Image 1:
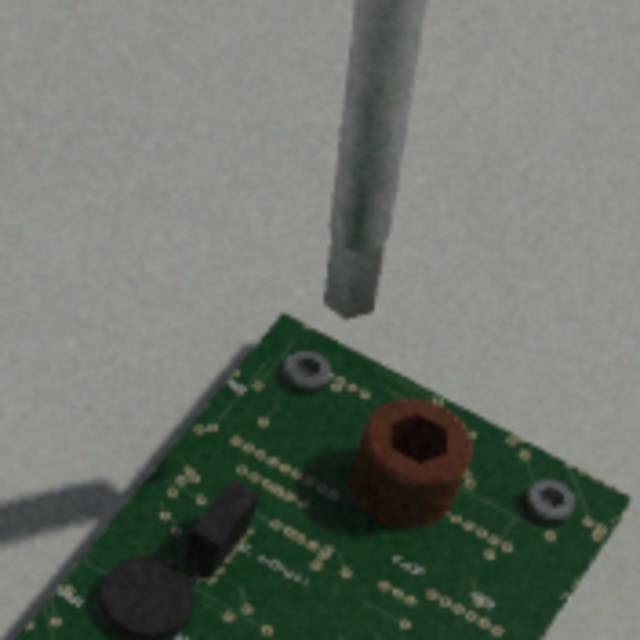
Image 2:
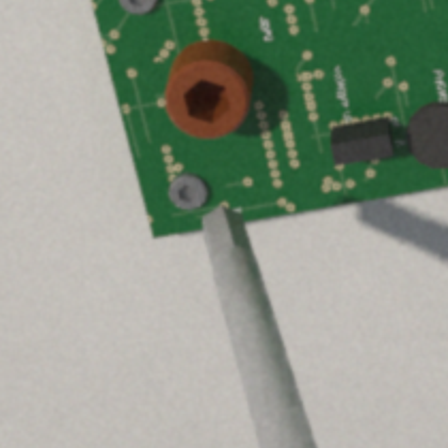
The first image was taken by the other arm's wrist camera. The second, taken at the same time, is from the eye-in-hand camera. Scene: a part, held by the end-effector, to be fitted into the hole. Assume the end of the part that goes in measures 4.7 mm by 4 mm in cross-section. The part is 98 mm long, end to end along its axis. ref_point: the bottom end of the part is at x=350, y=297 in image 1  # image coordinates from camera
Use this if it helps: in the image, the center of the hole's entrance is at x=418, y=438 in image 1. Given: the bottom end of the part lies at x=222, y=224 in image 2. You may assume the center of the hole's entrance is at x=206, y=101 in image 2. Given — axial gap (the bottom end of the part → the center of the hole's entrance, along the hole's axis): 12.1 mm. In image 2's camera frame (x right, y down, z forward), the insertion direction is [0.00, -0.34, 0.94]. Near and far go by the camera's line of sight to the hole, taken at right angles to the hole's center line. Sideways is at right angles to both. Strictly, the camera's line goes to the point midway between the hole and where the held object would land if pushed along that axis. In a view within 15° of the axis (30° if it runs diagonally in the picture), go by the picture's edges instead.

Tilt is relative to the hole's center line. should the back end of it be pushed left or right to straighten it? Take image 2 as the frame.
left
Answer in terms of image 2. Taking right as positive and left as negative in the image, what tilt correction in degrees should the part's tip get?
11.4°
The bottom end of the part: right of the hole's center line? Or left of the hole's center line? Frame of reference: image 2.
Right
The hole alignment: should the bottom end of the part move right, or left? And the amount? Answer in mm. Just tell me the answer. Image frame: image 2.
4.0 mm left
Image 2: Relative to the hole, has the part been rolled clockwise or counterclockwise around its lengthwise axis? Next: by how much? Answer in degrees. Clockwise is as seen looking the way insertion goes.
11.0° clockwise
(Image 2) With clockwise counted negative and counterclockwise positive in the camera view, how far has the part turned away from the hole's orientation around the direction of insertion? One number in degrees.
-11.0°
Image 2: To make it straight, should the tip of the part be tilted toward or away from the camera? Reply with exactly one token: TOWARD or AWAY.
TOWARD
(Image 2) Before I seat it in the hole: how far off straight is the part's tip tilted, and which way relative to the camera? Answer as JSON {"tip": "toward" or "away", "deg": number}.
{"tip": "away", "deg": 3.0}
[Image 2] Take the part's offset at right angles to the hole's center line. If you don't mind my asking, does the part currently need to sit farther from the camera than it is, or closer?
closer
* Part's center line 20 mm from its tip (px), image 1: x=371, y=145
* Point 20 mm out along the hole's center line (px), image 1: x=478, y=276
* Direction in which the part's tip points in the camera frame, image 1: [0.12, 0.40, 0.91]
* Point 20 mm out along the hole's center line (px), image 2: x=189, y=181
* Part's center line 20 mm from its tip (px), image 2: x=249, y=315
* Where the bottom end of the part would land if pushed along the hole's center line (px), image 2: x=230, y=174
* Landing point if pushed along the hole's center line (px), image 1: x=322, y=393
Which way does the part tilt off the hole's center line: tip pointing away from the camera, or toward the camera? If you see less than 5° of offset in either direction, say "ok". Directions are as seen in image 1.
Away
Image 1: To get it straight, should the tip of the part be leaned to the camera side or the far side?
Lean it 10.9° to the camera side.
